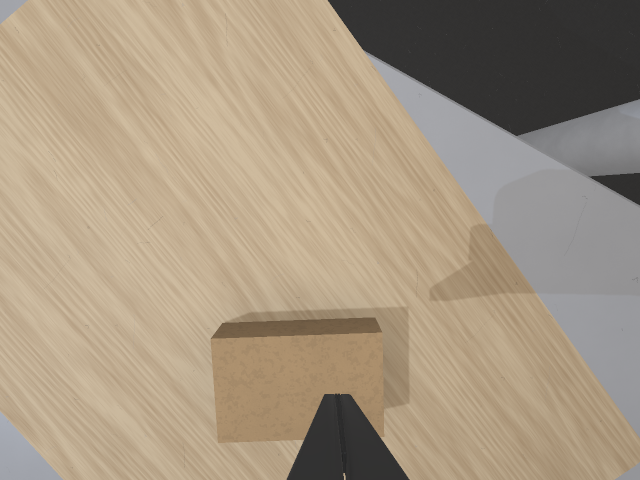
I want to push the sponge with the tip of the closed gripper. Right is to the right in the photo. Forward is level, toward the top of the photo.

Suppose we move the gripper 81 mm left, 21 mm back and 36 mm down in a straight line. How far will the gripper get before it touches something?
All the way
